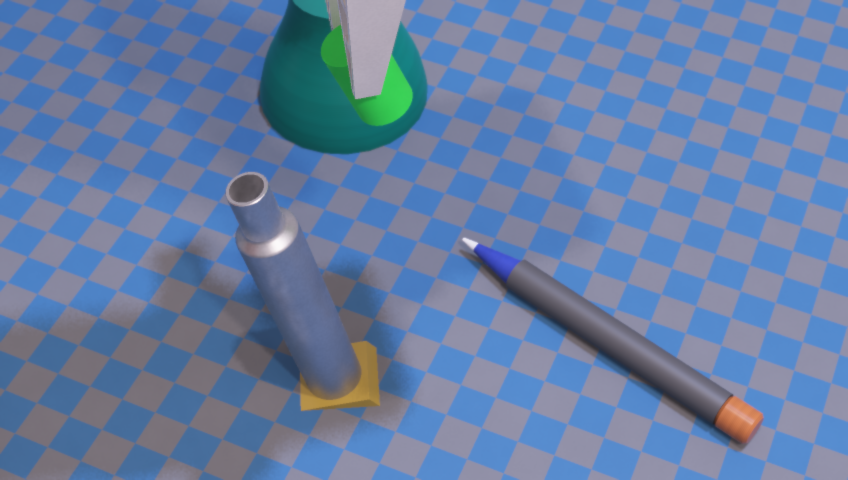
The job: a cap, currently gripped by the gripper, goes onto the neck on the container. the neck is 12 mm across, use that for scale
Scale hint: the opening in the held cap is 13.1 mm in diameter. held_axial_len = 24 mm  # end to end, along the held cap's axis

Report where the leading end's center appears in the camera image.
[385, 102]

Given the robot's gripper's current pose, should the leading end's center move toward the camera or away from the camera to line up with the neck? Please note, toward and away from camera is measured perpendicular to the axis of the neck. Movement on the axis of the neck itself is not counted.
Toward

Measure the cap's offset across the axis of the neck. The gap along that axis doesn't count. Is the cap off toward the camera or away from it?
away

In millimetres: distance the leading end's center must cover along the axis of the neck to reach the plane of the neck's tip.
9.4 mm

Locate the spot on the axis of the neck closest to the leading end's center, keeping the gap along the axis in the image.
[235, 165]

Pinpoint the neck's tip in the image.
[246, 188]

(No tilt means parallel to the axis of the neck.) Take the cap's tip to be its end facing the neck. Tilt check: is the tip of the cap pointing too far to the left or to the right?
right

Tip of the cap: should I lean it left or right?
Left.

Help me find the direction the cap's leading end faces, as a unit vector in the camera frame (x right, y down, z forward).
[0.36, 0.54, 0.76]

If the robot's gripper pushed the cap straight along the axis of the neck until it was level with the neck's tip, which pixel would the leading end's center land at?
[392, 126]

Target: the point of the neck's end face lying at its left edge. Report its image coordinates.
[225, 196]

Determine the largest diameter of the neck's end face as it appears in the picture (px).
45 px

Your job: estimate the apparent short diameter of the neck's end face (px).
32 px

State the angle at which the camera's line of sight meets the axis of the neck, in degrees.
44.0 degrees
